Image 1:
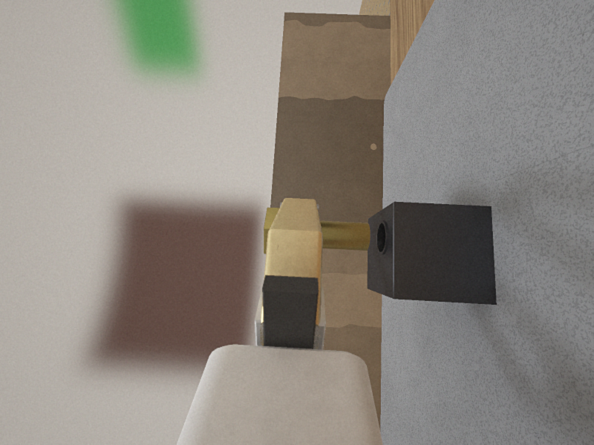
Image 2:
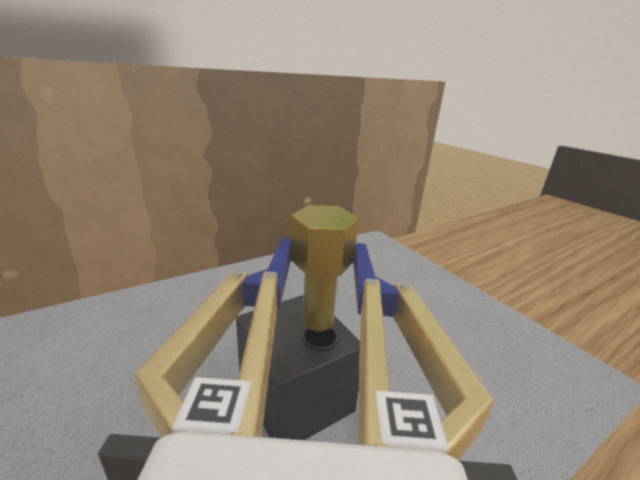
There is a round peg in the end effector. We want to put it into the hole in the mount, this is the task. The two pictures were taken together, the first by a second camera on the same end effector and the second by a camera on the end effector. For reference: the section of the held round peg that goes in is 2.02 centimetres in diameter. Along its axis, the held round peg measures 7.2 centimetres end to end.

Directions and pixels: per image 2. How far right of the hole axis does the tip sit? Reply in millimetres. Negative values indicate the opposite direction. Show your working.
Tip at [318, 320], hole at [320, 335]
Gap along the axis ≈ 9.1 mm
Pushed straight in, it lands at [317, 331]
Its miss has a component of 3.4 px left
Scale that way ≈ 1.54 px/mm
Offset = 3.4 / 1.54 = 2.2 mm
Answer: -2.2
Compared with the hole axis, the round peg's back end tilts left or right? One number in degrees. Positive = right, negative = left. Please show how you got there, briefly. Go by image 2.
Tip at [318, 320]
50 mm back along its center line: [322, 251]
If it were straight, that would be at [322, 251]
The difference has a component of 0.0 px left
At about 1.73 px/mm, that's 0.0 / 1.73 = 0.0 mm
Its back end leans asin(0.0 / 50) = 0° that way
Answer: 0
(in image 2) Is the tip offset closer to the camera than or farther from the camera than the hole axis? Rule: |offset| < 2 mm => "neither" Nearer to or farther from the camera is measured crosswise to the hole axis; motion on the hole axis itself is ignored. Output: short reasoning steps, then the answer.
Image 2: tip at [318, 320], hole at [320, 335]
Image 1: tip at [366, 236], hole at [381, 237]
Let g be the gap along the axis, d the offset away from image 2's camera, and s the offset to the right in image 2
s ≈ -2.2 mm
In image 2 it looks 9.3 mm out along the axis: 0.74 g + 0.67 d = 9.3
In image 1 it looks 9.9 mm out along the axis: 0.96 g + 0.24 d - 0.13 s = 9.9
Solving: g = 9.0 mm, d = 3.9 mm
Answer: Farther
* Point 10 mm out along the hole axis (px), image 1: [366, 236]
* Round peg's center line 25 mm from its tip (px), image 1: [332, 235]
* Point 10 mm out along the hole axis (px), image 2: [321, 323]
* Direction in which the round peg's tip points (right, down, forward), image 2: [-0.06, 0.89, 0.45]
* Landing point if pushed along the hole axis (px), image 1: [379, 237]
